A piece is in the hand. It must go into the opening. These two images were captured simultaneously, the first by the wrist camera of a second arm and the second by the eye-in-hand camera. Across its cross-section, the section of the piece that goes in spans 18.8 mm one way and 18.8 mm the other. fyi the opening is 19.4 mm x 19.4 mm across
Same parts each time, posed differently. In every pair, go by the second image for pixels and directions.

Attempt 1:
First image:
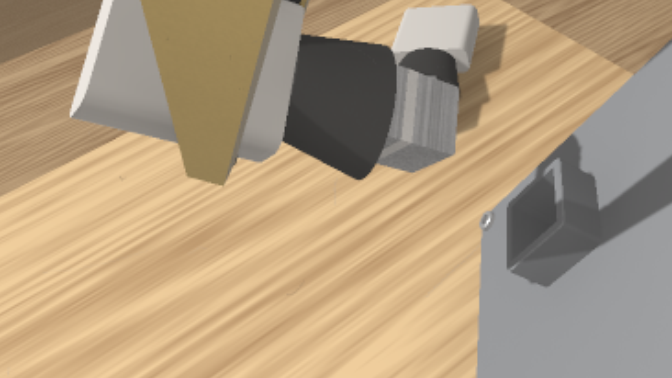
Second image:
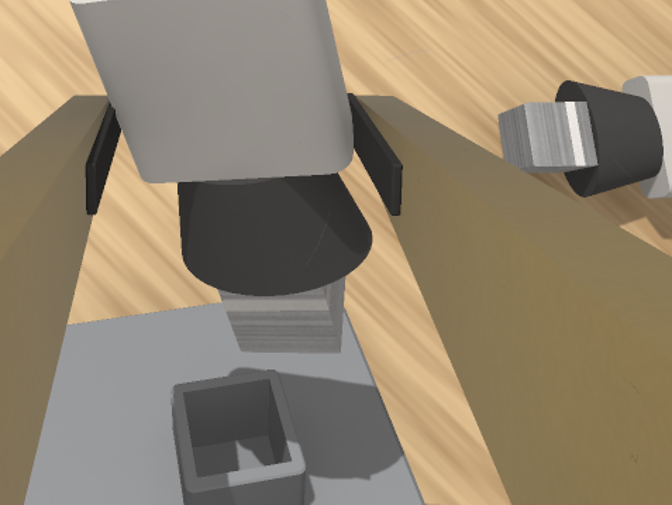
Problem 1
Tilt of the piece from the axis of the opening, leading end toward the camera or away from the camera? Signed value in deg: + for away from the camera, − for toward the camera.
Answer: 4
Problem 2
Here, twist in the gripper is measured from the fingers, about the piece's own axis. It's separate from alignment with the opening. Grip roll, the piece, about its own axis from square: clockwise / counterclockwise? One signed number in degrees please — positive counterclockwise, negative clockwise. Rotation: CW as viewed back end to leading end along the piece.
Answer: -12
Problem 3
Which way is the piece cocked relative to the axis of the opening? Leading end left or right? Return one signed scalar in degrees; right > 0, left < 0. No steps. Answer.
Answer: 13
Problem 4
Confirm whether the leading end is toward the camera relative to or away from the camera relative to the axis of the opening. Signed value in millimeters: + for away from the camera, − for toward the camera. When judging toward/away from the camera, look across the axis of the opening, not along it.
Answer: 2.4
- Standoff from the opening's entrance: 31.5 mm

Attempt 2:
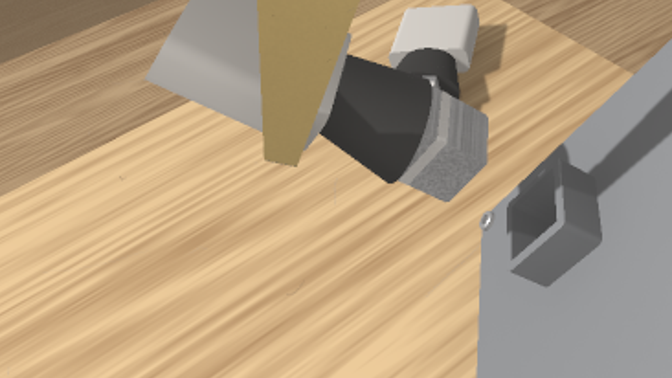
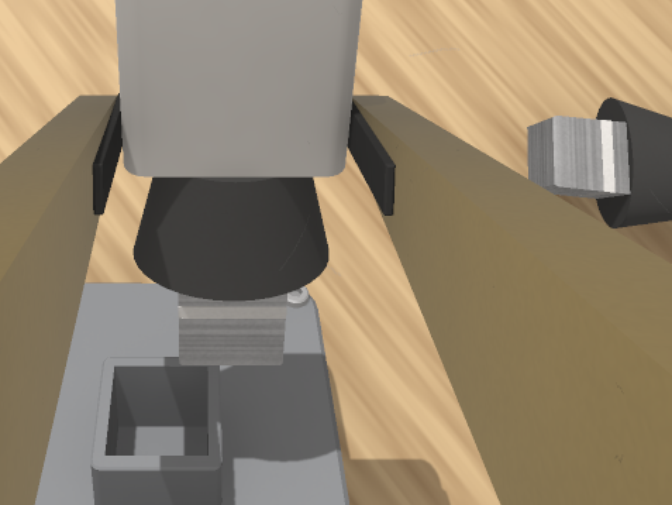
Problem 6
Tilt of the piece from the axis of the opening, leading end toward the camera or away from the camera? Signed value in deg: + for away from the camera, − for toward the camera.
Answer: 0
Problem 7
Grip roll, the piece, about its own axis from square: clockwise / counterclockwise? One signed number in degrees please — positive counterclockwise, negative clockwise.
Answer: 0
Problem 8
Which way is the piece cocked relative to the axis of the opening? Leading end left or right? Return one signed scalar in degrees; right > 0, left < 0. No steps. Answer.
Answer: 0
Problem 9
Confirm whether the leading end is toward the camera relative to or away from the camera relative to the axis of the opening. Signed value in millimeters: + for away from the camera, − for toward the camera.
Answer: 4.4
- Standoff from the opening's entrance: 18.1 mm
